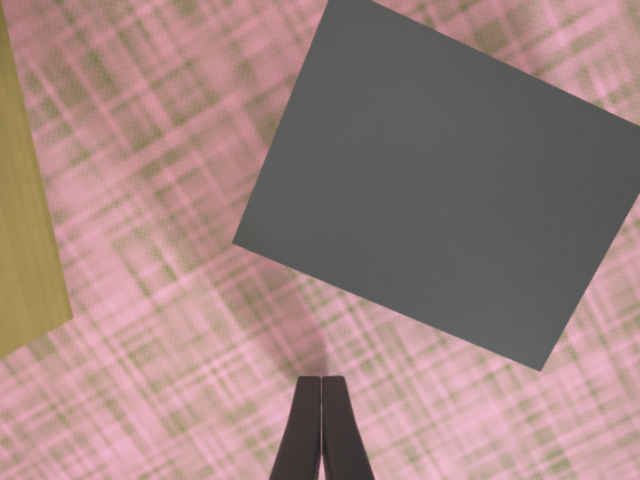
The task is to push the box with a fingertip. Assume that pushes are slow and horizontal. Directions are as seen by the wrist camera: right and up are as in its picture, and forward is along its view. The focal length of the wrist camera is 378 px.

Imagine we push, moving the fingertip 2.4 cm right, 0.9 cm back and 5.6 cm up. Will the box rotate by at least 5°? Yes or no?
No

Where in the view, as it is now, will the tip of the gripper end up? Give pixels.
[391, 242]

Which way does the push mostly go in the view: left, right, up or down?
up

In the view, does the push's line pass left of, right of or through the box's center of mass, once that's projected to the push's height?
Through it
